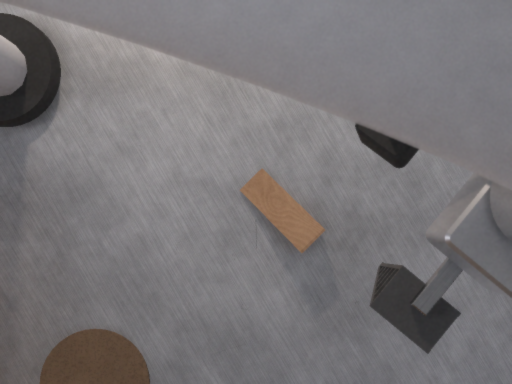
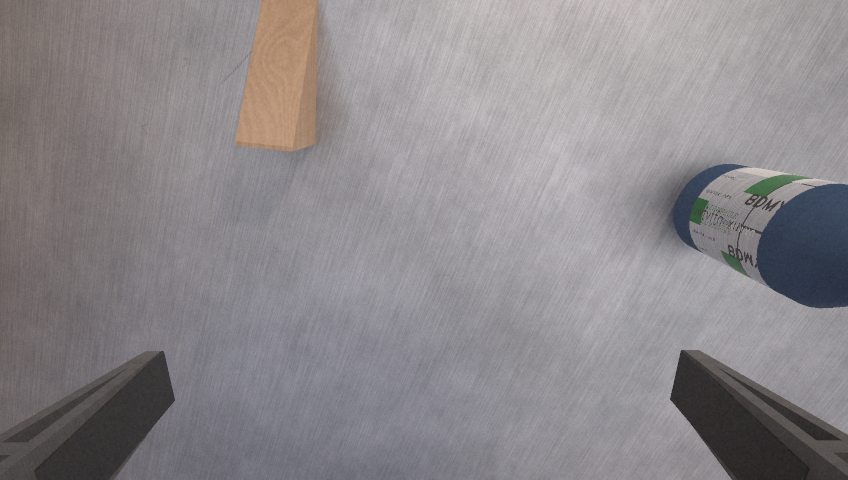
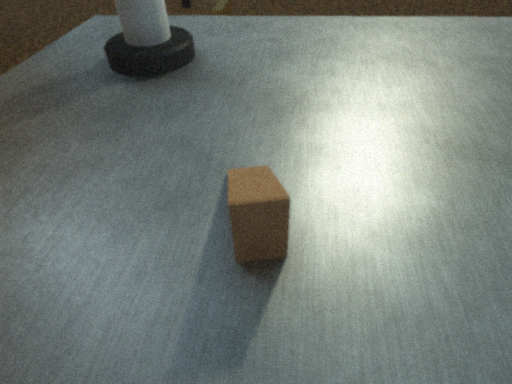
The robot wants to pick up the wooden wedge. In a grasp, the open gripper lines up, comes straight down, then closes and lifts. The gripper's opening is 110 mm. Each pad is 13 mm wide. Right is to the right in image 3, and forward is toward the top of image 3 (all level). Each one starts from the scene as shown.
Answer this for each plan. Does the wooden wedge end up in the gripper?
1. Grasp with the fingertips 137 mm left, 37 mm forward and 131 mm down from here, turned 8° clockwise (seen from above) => No
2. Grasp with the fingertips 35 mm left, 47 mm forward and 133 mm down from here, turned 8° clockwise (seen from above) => No
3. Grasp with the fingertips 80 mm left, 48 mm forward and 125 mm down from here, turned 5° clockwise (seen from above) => Yes
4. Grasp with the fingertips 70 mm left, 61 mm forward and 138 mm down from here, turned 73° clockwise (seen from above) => No
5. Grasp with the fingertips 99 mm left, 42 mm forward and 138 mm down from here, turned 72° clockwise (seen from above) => No
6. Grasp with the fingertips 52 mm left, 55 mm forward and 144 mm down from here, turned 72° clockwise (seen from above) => No
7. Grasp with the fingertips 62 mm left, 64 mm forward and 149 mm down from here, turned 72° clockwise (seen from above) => No
